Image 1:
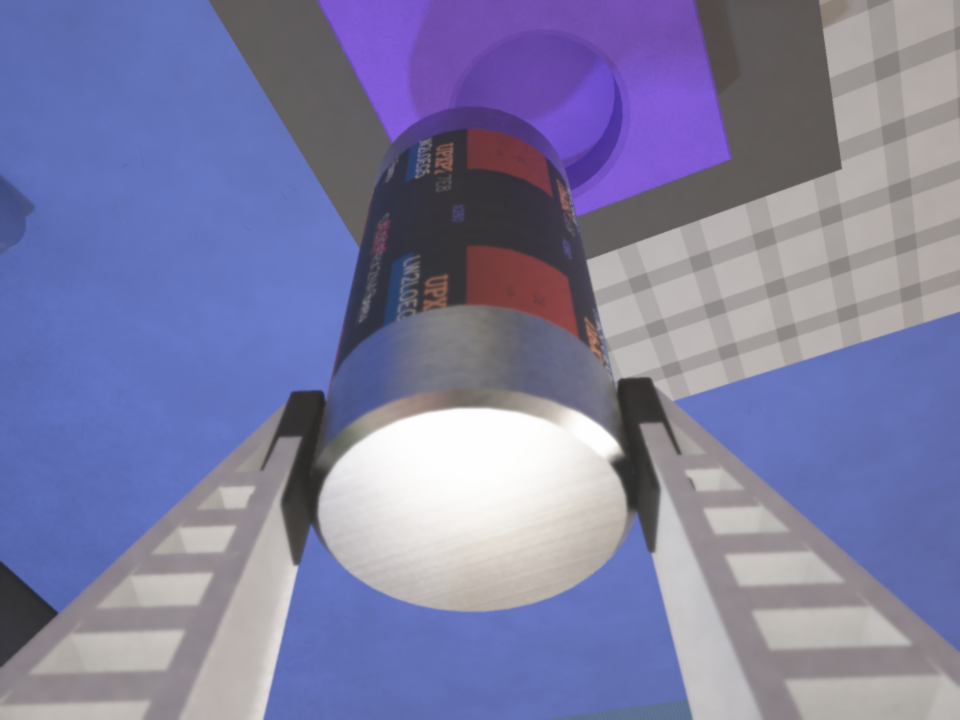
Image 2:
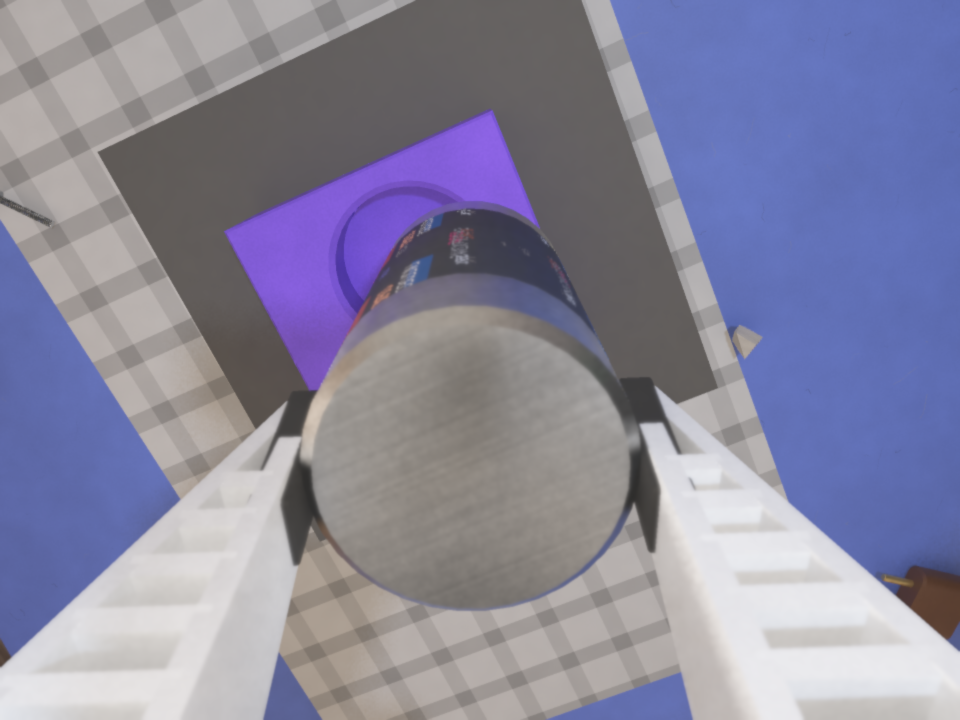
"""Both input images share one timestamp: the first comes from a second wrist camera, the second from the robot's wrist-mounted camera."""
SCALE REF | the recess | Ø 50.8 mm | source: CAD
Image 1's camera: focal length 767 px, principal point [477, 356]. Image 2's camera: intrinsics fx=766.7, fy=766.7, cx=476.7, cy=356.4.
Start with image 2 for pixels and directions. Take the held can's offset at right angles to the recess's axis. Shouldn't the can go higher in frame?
No
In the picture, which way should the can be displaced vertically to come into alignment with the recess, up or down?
Down
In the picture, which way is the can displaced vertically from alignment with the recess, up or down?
Up
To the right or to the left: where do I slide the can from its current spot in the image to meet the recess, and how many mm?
To the left, 20.0 mm
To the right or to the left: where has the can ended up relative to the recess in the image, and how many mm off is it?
To the right, 20.0 mm
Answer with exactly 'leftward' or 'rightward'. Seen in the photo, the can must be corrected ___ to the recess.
leftward
